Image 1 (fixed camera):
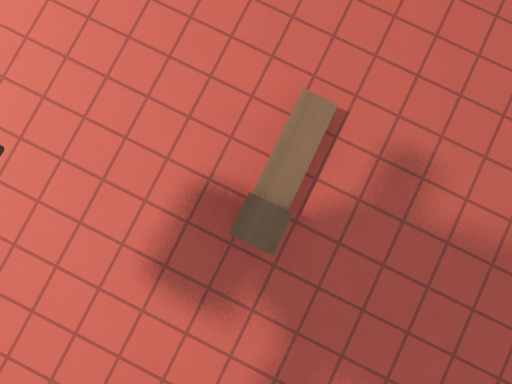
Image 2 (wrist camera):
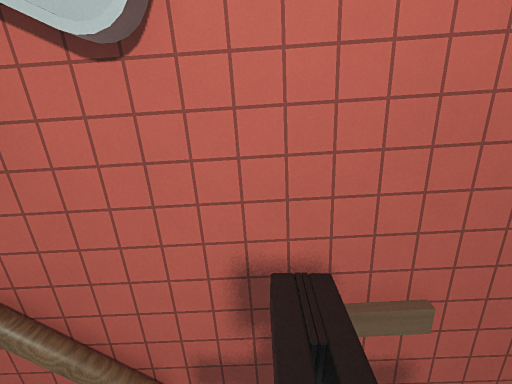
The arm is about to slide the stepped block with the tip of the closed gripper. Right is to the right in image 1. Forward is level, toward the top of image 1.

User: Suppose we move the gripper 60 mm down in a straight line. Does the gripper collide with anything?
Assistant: No.
